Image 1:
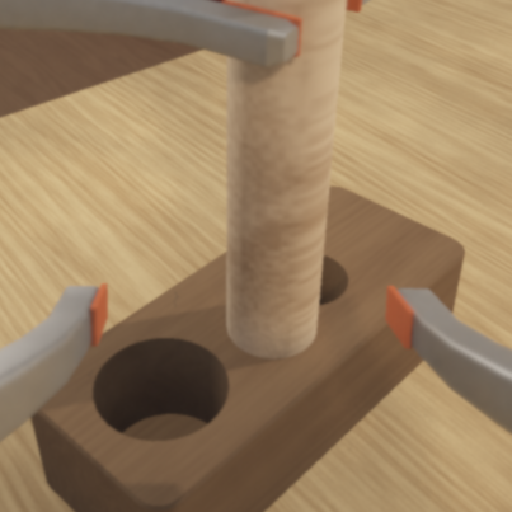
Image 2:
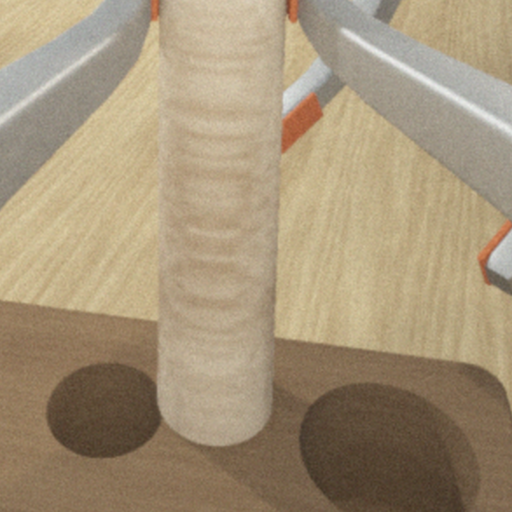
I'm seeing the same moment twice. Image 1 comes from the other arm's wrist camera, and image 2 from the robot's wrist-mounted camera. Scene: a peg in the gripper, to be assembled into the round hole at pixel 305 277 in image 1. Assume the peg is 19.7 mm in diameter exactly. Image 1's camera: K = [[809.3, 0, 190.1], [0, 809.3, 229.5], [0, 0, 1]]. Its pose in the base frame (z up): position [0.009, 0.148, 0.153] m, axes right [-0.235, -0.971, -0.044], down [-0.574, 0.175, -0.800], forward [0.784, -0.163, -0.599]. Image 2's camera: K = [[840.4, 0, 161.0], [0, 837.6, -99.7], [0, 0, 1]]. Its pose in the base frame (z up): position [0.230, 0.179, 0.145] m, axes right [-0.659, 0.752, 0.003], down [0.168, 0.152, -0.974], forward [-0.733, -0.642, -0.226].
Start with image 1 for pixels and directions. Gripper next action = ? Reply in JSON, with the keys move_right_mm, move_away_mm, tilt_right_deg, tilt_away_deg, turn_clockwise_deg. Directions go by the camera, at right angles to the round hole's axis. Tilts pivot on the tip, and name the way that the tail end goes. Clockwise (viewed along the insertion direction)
{"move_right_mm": 7.3, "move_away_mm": 17.3, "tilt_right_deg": -1, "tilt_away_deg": 0, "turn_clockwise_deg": 0}
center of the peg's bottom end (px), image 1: [271, 326]
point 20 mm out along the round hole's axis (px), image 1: [309, 209]
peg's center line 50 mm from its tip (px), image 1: [280, 128]
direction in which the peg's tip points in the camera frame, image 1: [0.03, 0.79, 0.61]
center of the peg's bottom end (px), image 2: [214, 397]
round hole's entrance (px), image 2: [105, 407]
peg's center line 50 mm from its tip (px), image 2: [219, 132]
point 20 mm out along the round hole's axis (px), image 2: [104, 306]
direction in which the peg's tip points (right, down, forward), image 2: [0.00, 0.98, 0.21]
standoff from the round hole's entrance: 0.3 mm
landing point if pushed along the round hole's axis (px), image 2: [214, 399]
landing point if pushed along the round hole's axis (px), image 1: [271, 327]
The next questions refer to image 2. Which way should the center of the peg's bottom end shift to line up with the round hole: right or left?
left
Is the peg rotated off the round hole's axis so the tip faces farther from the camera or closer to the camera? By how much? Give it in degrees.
closer, 1°
